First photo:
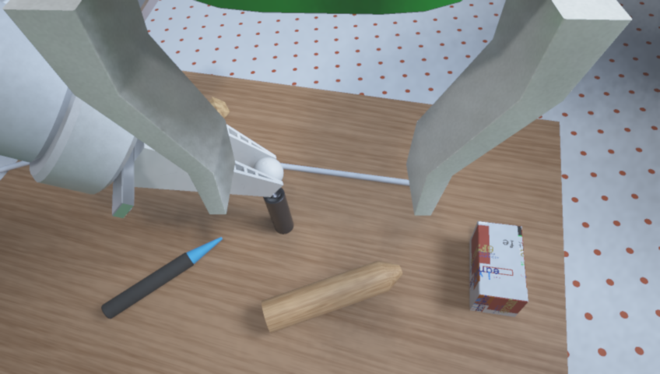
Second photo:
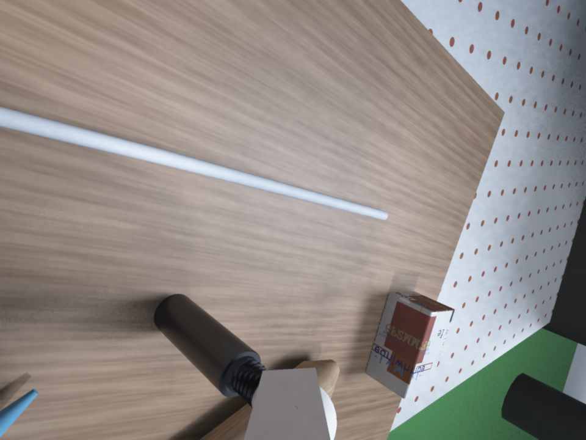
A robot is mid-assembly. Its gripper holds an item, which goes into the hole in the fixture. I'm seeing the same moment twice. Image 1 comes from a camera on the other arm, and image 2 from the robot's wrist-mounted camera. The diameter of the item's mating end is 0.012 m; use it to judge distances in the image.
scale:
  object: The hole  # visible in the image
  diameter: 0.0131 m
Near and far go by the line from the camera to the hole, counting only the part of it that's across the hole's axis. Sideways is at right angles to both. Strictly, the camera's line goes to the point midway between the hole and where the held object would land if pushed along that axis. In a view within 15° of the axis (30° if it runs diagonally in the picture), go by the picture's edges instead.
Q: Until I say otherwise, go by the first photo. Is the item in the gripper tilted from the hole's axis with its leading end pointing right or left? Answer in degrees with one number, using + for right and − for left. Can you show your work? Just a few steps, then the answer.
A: Leading end at [274, 192]
30 mm back along its center line: [266, 169]
If it were straight, that would be at [266, 169]
The difference has a component of 0.4 px right
At about 1.42 px/mm, that's 0.4 / 1.42 = 0.3 mm
Its back end leans asin(0.3 / 30) = 1° that way, so its leading end points left
Answer: -1
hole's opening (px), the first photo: [273, 194]
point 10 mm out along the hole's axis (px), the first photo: [271, 186]
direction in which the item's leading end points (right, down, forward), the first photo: [0.06, 0.57, 0.82]
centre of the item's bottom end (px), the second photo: [244, 374]
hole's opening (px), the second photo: [241, 374]
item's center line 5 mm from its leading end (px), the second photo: [253, 382]
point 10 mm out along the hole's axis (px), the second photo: [259, 390]
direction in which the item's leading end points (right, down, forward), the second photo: [-0.66, -0.26, 0.70]
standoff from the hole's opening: 1.3 mm
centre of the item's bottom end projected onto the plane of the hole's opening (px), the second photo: [242, 372]
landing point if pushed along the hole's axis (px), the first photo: [274, 193]

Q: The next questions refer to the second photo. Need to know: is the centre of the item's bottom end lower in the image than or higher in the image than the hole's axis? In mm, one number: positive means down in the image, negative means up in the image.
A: -0.7

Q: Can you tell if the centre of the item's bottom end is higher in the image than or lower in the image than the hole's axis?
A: higher
